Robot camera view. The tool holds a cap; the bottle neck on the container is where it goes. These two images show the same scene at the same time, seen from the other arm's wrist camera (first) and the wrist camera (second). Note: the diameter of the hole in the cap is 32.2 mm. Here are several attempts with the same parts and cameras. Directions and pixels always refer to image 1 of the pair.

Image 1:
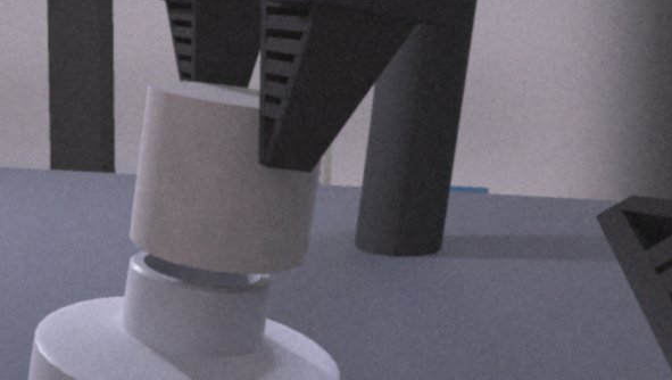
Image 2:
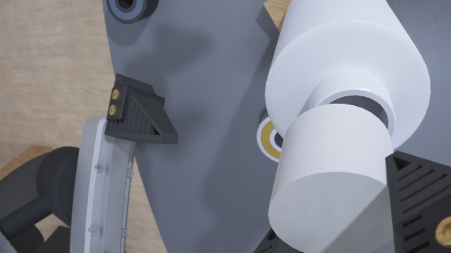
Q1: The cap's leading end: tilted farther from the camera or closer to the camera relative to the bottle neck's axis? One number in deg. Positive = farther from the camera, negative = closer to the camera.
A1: 2
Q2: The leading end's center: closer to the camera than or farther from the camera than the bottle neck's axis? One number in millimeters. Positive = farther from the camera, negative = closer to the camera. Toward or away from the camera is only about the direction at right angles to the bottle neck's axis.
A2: -7
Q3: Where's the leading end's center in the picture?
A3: [218, 245]
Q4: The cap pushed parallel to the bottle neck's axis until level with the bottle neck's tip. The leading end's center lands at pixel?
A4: [213, 277]

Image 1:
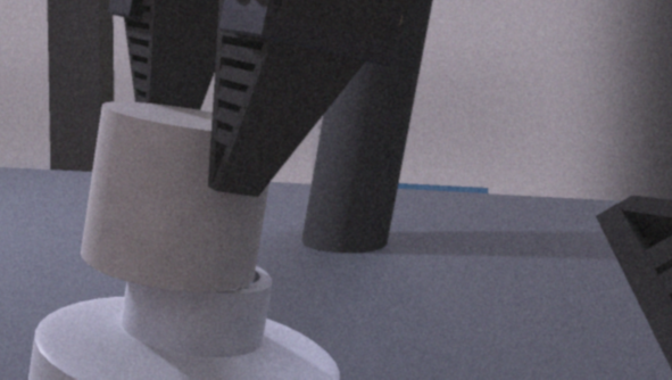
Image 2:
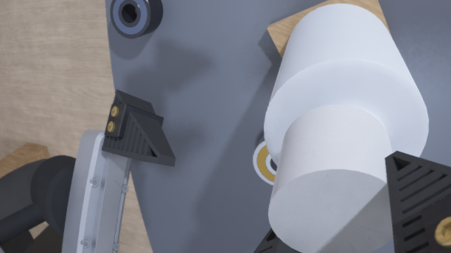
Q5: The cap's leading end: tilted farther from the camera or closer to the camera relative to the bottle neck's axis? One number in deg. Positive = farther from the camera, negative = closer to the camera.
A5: 1
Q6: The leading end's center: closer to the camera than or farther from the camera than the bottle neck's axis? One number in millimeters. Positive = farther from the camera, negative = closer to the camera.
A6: -3
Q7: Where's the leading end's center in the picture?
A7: [168, 264]
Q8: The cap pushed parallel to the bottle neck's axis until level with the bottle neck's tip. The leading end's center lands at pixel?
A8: [167, 265]

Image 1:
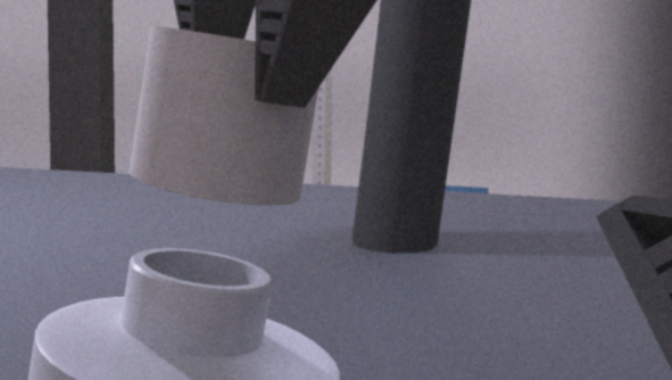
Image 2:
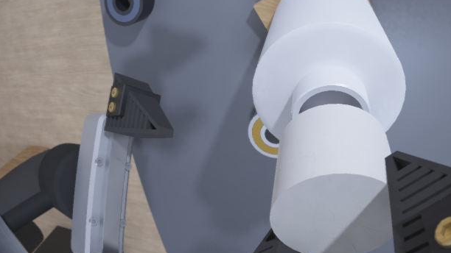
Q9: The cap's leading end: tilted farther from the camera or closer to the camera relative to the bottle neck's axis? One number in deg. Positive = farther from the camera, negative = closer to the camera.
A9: 0
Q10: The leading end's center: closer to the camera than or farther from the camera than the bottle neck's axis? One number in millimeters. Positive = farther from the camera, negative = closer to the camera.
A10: 0
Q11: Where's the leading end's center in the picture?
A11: [215, 185]
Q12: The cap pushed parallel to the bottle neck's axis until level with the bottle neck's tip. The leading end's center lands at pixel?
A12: [202, 267]

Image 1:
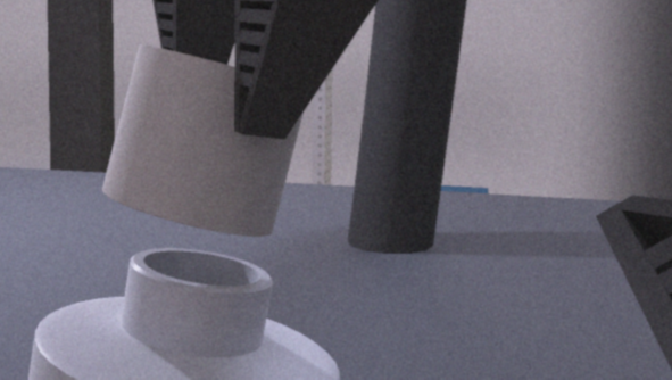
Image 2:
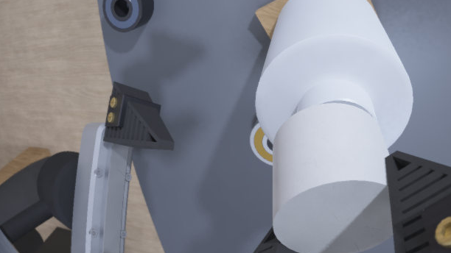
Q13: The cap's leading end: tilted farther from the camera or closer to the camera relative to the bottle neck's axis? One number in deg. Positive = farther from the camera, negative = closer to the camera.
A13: -3
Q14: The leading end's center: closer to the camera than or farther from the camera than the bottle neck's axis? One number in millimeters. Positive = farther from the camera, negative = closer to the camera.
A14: -2
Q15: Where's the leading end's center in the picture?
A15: [187, 211]
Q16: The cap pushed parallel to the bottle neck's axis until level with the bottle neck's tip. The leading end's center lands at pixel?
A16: [178, 266]

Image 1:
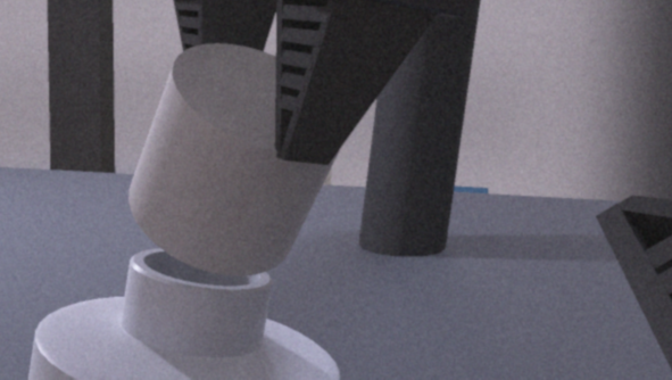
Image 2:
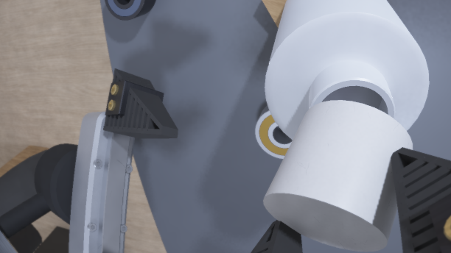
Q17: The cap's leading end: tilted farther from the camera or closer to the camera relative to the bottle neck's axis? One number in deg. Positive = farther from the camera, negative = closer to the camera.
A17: 27
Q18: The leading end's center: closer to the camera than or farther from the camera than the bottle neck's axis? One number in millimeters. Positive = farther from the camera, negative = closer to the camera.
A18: 0
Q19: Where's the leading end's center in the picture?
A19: [211, 214]
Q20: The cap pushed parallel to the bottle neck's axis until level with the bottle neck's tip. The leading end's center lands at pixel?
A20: [203, 267]
